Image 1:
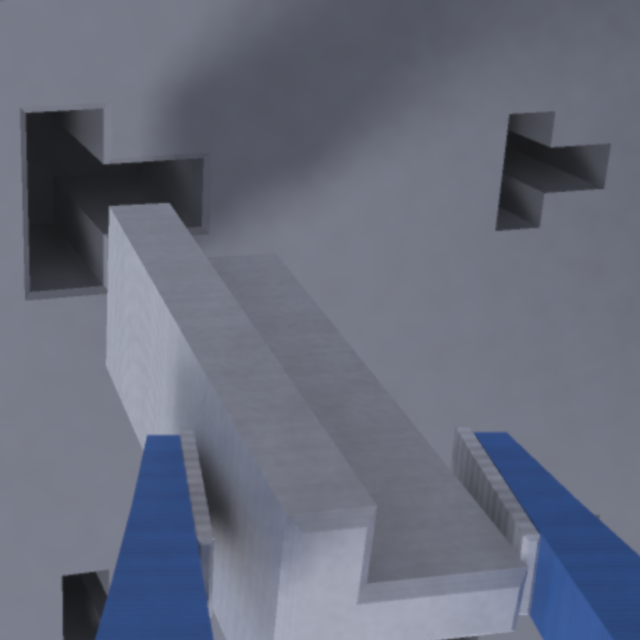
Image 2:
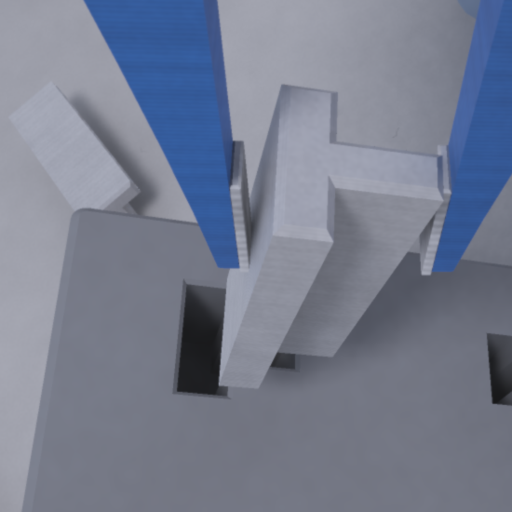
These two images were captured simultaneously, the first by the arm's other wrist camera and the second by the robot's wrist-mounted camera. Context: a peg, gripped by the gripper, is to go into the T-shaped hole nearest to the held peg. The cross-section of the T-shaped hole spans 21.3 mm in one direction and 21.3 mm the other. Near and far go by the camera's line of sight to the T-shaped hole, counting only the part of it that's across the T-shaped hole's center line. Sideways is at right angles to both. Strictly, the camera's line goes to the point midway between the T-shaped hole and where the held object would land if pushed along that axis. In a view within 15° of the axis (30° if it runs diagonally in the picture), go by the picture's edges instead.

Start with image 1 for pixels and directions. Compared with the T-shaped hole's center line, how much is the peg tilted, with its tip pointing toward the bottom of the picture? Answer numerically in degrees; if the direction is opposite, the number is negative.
-4.9
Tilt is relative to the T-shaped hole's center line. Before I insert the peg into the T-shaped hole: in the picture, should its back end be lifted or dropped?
Lifted
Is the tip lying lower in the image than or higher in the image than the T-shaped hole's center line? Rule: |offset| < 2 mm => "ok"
Lower
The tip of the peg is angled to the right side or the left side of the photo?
It is angled to the right side.
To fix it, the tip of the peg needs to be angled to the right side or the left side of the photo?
It needs to be angled to the left side.
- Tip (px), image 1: [189, 279]
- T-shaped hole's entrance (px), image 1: [118, 200]
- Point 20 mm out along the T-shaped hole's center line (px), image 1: [167, 249]
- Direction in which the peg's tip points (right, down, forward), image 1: [-0.19, -0.48, 0.86]
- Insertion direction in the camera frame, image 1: [-0.24, -0.40, 0.89]
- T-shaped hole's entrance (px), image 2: [240, 340]
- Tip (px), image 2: [277, 337]
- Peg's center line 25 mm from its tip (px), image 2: [303, 284]
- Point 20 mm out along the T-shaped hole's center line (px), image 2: [261, 295]
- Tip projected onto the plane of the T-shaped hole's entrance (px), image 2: [260, 369]
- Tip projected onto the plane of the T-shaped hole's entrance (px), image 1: [150, 240]
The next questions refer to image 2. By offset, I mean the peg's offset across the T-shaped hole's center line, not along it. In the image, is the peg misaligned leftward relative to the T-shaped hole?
No
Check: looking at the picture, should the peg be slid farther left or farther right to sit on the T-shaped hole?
Farther left
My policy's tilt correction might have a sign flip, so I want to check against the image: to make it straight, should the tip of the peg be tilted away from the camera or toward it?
The tip should be tilted toward the camera.
